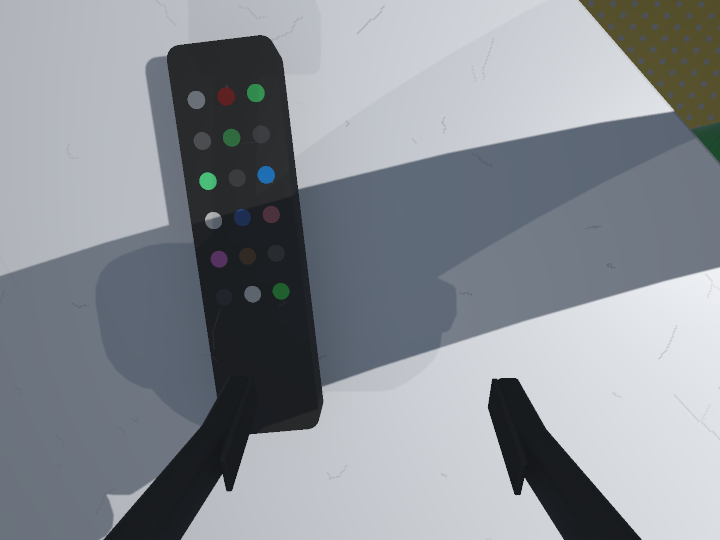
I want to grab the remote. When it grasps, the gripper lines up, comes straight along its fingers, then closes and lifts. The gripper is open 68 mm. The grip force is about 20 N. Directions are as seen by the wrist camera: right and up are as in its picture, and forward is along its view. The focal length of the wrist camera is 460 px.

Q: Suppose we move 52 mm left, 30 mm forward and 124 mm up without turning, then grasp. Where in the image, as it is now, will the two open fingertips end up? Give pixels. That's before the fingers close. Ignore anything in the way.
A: (129, 24) and (318, 22)

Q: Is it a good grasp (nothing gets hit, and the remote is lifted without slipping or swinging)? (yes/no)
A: no

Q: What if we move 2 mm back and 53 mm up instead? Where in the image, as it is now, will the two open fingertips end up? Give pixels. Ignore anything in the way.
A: (255, 209) and (491, 209)

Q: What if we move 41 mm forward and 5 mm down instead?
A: (280, 375) and (459, 376)

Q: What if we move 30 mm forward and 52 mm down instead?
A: (275, 512) and (465, 514)
